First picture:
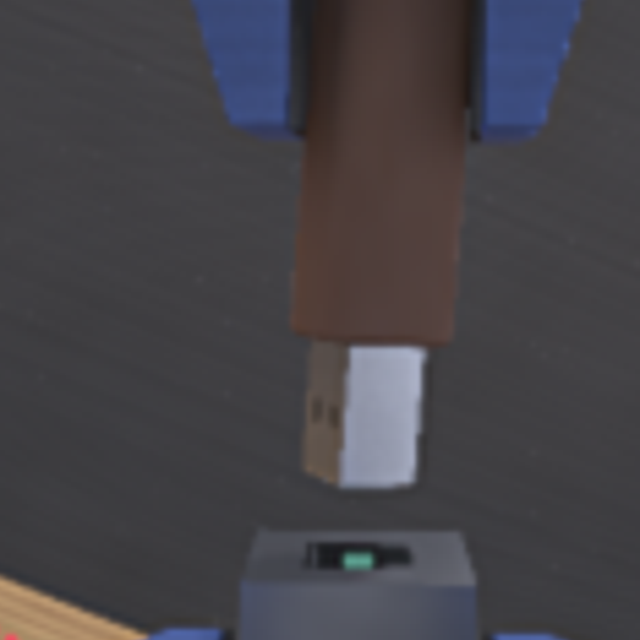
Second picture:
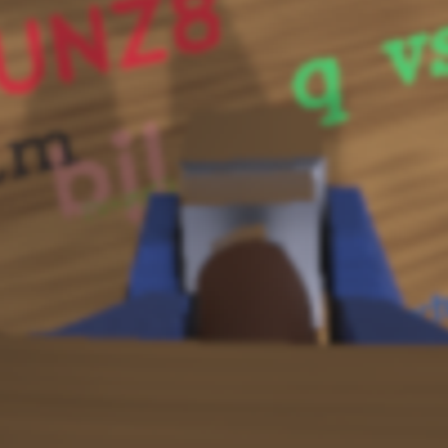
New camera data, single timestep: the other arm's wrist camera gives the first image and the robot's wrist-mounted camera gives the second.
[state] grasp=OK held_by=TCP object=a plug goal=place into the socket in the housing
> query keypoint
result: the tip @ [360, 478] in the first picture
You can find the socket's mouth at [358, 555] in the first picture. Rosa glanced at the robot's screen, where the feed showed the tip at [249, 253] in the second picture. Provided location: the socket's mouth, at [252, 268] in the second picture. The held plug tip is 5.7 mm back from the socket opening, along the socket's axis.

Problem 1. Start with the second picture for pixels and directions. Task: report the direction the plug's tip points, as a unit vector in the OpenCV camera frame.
[-0.05, -0.22, 0.97]
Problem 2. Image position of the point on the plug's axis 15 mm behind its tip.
[254, 303]
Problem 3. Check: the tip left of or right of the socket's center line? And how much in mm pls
0.4 mm left
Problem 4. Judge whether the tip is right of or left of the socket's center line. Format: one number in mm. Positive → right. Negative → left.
-0.4
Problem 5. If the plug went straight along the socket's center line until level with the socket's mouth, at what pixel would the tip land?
[250, 237]
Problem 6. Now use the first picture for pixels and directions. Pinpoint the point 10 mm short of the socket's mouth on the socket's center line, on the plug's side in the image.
[360, 437]
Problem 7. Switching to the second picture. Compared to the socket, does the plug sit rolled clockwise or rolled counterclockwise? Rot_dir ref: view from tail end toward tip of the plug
Counterclockwise
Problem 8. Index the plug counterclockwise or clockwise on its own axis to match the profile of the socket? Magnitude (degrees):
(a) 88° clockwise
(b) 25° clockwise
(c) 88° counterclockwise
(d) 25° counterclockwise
b
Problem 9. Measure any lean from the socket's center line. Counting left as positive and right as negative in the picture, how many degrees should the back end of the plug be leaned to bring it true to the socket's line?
3°
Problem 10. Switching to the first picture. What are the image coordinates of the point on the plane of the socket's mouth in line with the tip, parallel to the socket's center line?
[359, 543]
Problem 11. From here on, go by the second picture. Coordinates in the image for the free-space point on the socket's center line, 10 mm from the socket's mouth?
[250, 300]
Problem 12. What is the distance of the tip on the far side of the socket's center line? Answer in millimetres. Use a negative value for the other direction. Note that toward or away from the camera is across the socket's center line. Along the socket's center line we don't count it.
-4.6
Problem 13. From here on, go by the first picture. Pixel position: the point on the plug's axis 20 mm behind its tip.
[376, 245]
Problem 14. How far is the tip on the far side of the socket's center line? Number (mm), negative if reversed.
4.6
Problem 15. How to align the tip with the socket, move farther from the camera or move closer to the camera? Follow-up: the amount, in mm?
4.6 mm closer
